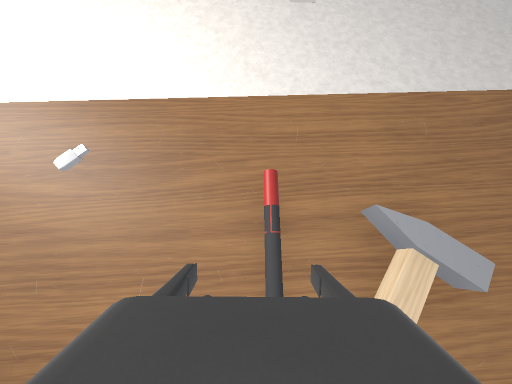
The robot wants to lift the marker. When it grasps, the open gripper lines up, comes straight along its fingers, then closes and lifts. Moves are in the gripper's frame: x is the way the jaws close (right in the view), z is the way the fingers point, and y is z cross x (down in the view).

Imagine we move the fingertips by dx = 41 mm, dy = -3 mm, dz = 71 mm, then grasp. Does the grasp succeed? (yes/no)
yes

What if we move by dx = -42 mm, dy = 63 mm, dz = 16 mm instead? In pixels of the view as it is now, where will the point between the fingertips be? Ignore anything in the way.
[195, 342]

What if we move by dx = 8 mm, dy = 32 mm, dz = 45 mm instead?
[262, 281]

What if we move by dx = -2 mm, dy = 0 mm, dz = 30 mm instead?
[251, 253]

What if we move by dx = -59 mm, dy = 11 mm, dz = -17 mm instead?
[145, 305]
